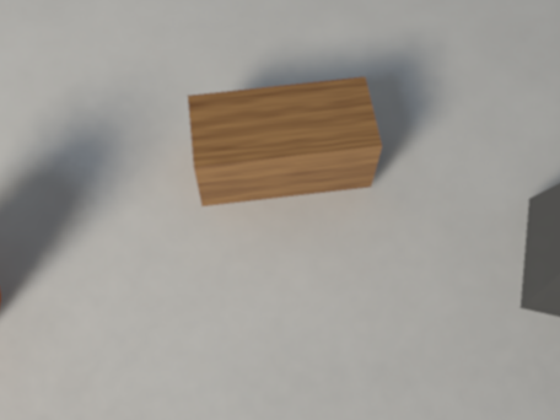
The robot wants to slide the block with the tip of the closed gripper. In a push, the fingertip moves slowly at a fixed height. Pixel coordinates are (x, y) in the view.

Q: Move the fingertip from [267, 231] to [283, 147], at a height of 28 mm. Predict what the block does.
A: It slides along with almost no turn.
